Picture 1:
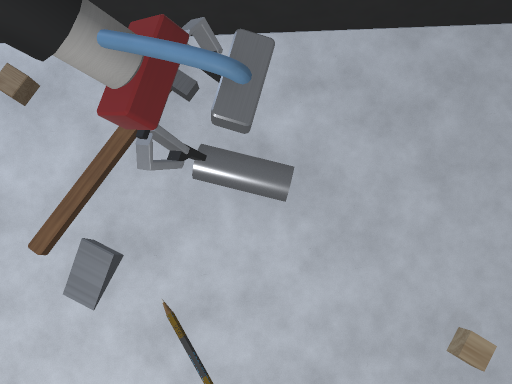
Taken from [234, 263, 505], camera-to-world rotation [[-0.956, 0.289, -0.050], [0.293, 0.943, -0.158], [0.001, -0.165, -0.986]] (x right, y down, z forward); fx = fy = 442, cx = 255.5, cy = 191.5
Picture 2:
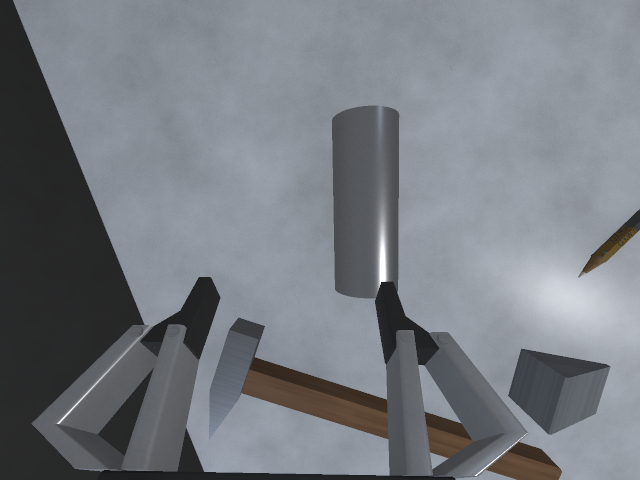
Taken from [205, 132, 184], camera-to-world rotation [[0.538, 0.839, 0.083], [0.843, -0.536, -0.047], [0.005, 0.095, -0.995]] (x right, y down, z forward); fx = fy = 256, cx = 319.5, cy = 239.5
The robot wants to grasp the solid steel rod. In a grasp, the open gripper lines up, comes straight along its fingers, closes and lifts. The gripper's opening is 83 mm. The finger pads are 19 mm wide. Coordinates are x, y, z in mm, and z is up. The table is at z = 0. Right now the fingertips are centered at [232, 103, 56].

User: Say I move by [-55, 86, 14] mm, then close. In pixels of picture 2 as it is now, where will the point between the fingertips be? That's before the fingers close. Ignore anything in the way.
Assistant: [394, 86]

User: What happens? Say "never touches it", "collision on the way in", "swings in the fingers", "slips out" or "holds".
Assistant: never touches it

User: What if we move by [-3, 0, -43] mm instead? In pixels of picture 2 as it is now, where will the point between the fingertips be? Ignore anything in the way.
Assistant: [299, 267]

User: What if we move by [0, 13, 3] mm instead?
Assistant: [319, 277]

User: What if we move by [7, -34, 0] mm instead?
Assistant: [249, 335]

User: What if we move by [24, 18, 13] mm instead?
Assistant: [355, 319]
